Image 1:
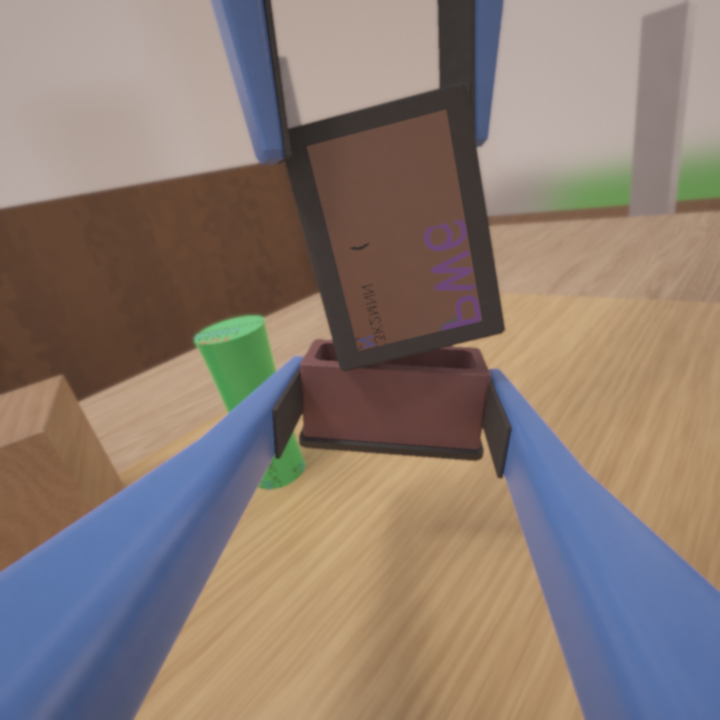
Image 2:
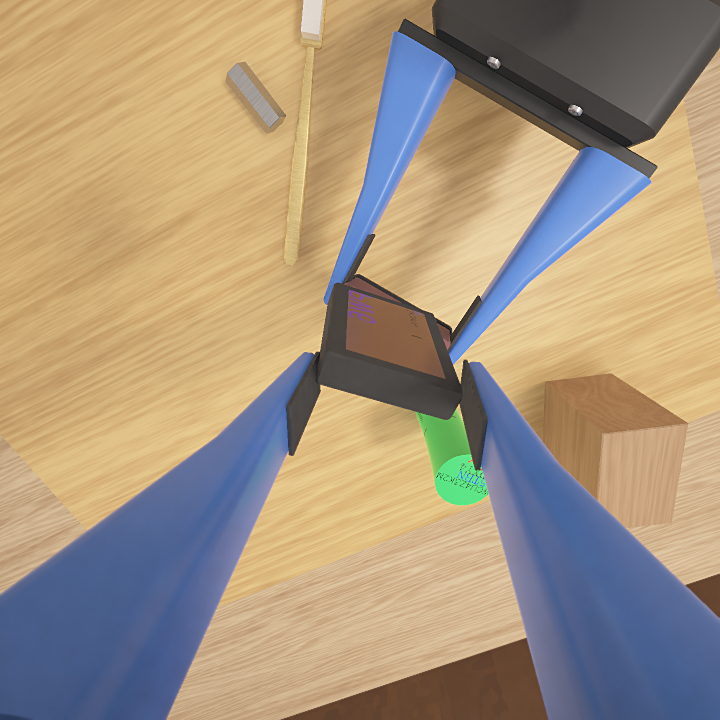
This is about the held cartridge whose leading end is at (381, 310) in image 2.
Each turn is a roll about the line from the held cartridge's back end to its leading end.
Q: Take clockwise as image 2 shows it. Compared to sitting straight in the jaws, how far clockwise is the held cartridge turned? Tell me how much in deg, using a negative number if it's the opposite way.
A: 19
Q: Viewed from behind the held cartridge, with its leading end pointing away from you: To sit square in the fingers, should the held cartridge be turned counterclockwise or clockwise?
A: counterclockwise
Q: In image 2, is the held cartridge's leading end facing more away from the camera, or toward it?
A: away
